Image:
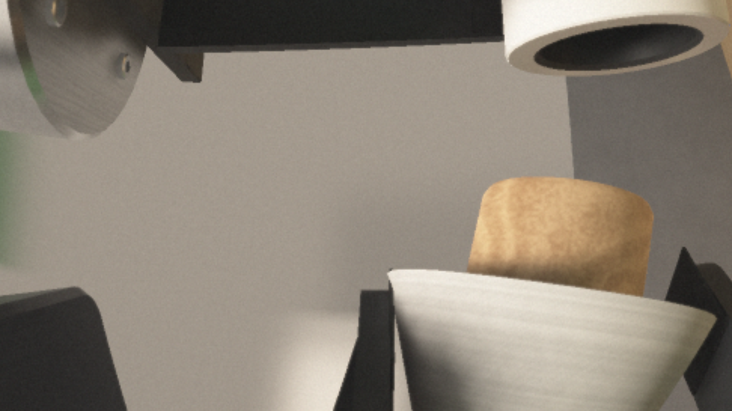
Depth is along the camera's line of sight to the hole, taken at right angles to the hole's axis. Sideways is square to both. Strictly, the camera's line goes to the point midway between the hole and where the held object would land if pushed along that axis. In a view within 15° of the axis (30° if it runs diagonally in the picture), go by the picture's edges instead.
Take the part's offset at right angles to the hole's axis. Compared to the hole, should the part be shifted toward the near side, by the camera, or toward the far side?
Toward the far side, 4.1 mm.

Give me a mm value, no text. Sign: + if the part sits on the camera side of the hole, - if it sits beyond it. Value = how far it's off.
4.1

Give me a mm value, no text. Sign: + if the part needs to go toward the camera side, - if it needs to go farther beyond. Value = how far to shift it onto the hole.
-4.1

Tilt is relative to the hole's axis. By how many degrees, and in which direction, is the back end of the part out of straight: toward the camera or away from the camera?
15°, toward the camera

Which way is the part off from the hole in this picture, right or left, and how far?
Left, 10.3 mm

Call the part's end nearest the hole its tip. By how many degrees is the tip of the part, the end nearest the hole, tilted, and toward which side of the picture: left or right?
10° to the right
